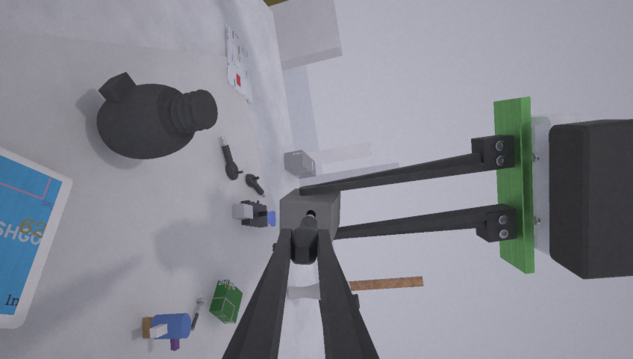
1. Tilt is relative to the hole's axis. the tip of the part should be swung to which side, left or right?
right

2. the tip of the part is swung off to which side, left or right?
left

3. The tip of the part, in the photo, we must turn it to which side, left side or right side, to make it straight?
right

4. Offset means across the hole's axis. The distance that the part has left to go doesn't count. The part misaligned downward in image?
No

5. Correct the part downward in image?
Yes

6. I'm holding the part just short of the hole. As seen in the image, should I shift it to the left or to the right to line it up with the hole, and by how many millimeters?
To the left, 2.9 mm

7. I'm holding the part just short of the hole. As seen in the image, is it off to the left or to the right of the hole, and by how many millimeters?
To the right, 2.9 mm

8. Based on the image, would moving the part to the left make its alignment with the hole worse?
No
